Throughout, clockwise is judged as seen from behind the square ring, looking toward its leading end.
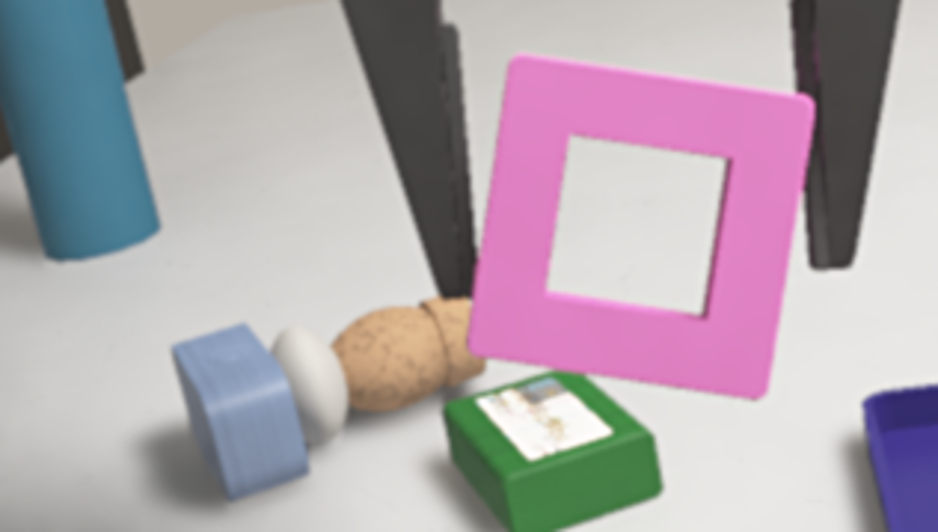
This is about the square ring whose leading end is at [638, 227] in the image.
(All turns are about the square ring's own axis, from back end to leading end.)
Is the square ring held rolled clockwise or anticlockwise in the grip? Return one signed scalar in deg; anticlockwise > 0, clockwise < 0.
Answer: 13
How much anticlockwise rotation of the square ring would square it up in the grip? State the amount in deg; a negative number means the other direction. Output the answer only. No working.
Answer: -13
